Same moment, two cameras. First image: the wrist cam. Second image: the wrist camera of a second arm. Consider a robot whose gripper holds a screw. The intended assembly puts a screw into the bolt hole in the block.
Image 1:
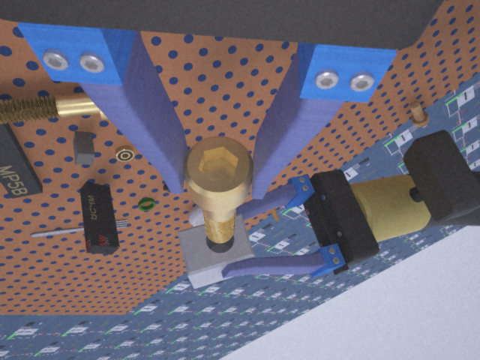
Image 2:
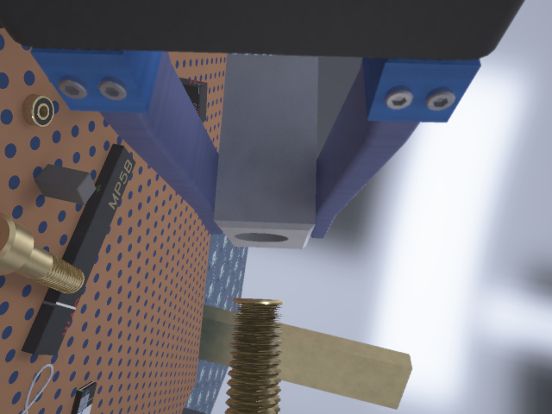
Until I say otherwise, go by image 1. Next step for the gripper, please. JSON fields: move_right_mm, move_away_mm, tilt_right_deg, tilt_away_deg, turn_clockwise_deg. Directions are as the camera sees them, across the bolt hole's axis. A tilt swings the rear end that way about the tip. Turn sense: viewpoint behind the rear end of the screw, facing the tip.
{"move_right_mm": 0.0, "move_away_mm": 0.0, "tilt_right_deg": 0, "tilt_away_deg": 0, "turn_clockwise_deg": 0}
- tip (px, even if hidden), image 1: (219, 229)
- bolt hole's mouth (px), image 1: (220, 239)
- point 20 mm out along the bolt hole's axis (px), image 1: (219, 231)
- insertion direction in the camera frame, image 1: [-0.05, 0.43, 0.90]
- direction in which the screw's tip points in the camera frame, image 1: [-0.05, 0.43, 0.90]
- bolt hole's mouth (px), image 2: (261, 237)
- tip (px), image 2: (258, 299)
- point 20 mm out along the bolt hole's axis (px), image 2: (258, 290)
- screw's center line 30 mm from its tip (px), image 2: (254, 384)
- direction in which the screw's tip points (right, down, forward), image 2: [0.04, -0.97, 0.24]
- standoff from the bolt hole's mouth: 23.4 mm
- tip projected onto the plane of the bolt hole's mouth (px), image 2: (261, 237)
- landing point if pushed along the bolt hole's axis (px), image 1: (220, 239)
